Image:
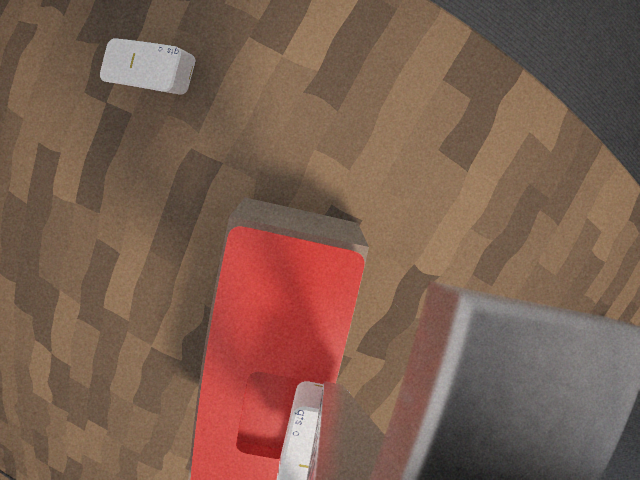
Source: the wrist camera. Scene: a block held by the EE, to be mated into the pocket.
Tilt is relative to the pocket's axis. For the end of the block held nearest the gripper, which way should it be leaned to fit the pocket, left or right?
right
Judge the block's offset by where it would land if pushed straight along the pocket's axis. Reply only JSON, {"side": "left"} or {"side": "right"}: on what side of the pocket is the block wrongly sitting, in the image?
{"side": "right"}
